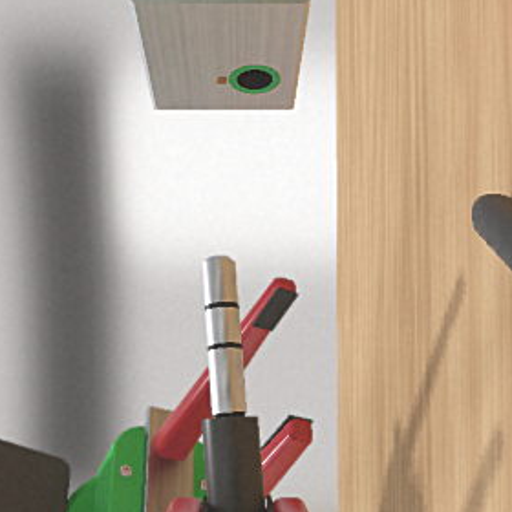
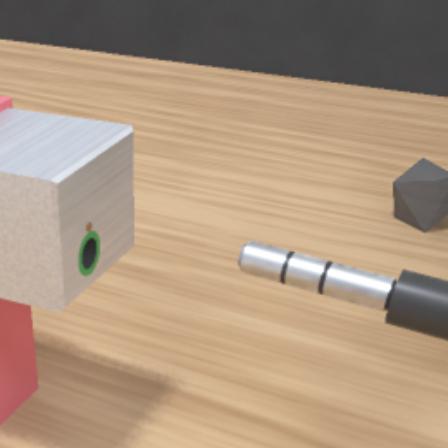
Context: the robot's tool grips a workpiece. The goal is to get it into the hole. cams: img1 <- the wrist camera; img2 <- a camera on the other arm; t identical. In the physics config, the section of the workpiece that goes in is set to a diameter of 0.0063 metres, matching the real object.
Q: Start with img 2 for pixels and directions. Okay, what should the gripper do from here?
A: Swing the workpiece's back end 4 degrees up in the image, pivoting on its tip. Shift the workpiece 6 mm down in the image and 4 mm away from the camera. Then push it straight in.
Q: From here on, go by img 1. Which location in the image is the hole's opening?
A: (254, 79)
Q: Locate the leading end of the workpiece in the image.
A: (218, 258)
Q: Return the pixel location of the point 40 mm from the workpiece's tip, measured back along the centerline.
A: (234, 474)
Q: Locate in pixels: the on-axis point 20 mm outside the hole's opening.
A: (255, 180)
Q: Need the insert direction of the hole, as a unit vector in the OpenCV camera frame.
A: [0.00, -0.99, 0.11]
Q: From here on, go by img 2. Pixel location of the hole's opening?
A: (89, 253)
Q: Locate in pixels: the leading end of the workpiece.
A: (242, 255)
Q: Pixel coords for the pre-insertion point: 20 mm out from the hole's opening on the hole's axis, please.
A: (172, 271)
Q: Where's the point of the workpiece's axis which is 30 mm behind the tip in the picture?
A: (394, 296)
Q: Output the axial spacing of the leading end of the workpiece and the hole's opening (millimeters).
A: 35 mm
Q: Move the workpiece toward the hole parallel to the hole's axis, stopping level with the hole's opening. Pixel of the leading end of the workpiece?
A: (87, 224)
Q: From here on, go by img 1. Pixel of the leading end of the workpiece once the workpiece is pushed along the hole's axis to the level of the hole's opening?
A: (218, 80)
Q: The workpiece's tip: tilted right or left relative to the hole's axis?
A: left
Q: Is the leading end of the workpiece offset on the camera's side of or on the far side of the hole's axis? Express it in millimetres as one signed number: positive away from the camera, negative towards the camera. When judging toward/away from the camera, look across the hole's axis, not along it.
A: 0
